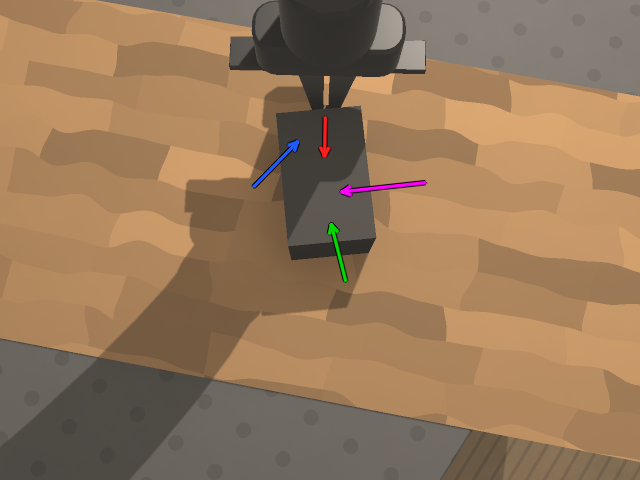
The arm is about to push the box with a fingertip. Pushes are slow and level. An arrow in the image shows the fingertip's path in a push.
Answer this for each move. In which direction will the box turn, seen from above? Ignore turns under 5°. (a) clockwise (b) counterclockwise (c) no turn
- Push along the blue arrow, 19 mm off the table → a
